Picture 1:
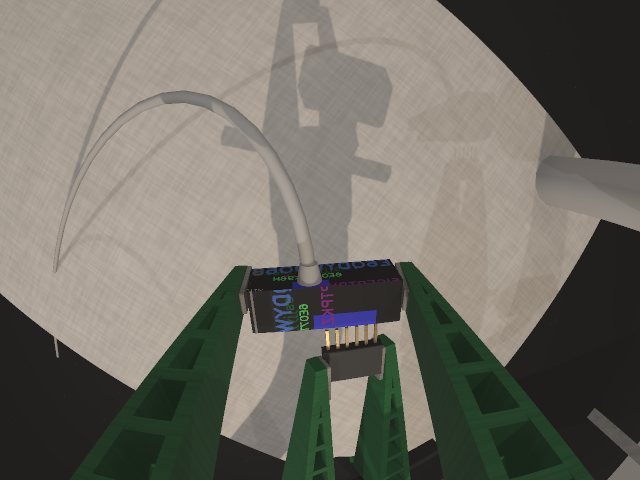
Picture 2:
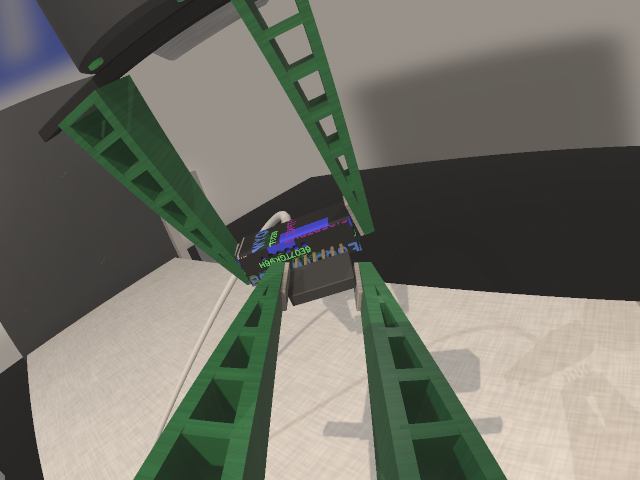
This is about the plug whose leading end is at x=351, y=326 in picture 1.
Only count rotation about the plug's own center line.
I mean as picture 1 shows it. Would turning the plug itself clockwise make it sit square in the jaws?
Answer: no
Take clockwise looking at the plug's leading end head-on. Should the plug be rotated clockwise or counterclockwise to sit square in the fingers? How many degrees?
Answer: 19 deg counterclockwise
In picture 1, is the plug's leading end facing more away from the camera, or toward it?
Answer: toward
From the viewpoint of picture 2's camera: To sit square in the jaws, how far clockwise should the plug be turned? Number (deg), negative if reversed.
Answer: 19
